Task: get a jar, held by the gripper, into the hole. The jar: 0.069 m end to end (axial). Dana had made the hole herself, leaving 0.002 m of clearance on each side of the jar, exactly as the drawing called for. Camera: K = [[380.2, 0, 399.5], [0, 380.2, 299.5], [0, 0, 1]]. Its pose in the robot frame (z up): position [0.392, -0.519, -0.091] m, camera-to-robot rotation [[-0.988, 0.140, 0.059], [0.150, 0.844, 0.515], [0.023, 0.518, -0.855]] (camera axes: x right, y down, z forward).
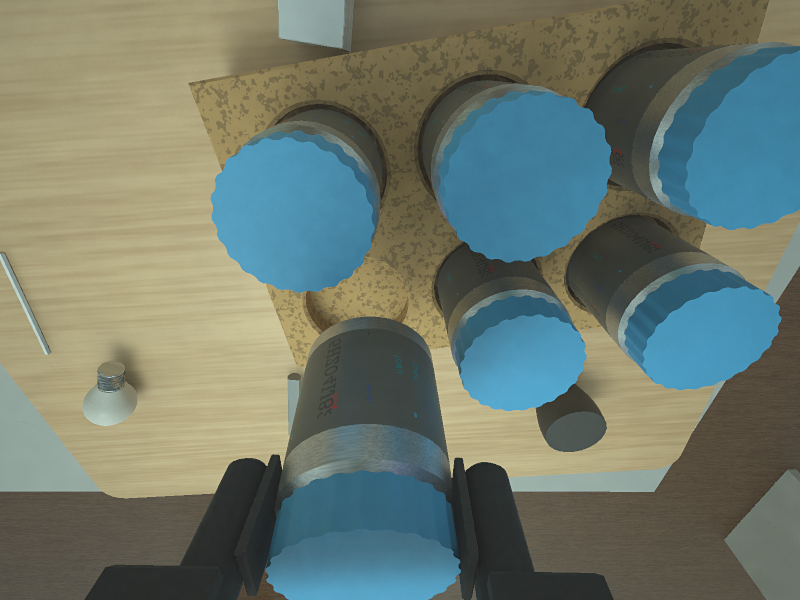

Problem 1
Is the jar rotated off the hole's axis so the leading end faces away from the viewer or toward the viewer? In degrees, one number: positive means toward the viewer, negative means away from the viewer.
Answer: +3
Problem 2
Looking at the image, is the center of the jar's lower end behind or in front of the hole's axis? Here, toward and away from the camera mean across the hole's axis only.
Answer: In front
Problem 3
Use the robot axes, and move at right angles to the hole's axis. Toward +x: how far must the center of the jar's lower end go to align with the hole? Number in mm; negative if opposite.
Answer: +9.0
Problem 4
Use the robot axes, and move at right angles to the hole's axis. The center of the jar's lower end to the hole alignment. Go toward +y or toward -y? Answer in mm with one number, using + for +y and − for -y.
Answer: +2.3
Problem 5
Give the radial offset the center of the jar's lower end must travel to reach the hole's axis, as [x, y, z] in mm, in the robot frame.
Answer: [9.0, 2.3, 0.0]
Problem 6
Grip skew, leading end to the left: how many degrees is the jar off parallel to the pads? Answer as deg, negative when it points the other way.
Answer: +3
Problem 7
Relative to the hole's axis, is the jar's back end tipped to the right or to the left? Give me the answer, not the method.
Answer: Right
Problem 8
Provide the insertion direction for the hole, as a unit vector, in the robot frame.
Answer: [0.00, 0.00, -1.00]
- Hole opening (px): x=357, y=305
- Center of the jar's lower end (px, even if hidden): x=370, y=362
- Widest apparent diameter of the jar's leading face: 112 px
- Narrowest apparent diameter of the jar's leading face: 82 px
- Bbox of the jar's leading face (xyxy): [314, 318, 425, 399]
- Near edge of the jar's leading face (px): x=376, y=318
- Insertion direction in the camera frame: [-0.02, -0.52, 0.85]
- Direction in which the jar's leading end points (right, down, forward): [-0.04, -0.56, 0.83]
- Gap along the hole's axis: 46.0 mm
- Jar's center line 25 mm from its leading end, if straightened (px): x=367, y=414
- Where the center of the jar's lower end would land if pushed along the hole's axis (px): x=374, y=298
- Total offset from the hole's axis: 9.2 mm
